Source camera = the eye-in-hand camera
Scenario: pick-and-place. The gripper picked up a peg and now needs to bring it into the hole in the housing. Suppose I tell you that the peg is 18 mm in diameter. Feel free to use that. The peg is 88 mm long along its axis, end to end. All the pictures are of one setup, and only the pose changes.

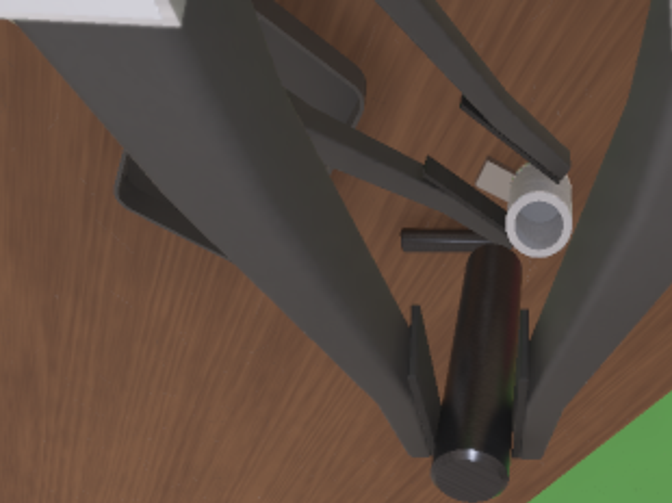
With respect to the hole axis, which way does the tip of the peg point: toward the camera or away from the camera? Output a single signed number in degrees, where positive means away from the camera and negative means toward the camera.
0
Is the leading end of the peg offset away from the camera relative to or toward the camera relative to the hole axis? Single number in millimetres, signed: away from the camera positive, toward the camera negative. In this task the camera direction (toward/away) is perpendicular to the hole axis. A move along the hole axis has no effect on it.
-10.0
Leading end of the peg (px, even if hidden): (494,269)
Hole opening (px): (538,226)
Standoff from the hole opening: 49.1 mm

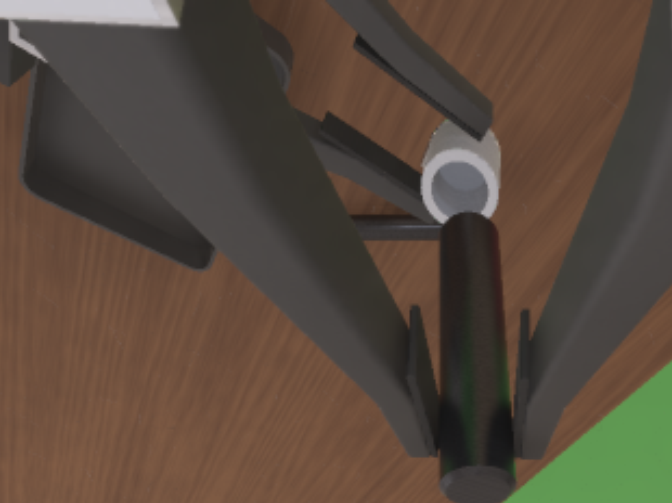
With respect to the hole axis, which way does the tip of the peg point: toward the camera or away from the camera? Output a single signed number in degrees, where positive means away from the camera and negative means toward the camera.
-8
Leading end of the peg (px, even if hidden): (469,236)
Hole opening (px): (459,192)
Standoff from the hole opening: 27.1 mm

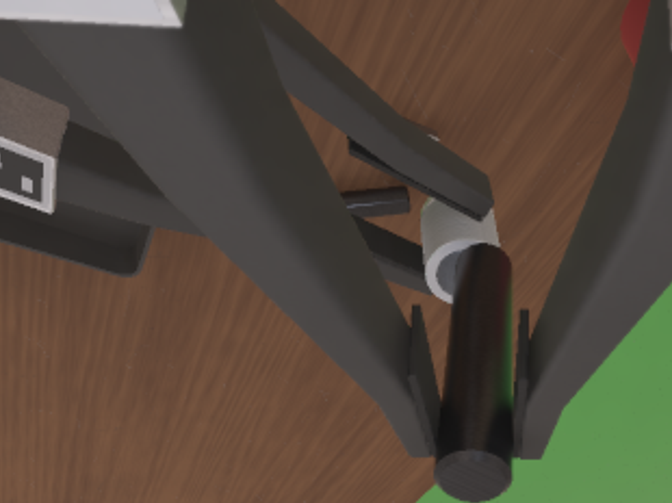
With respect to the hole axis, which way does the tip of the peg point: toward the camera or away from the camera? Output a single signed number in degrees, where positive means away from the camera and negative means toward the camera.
10
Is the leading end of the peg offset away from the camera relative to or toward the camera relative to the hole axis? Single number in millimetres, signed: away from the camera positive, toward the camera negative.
-2.8
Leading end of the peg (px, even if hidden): (484,268)
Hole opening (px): (465,274)
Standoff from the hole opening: 1.7 mm
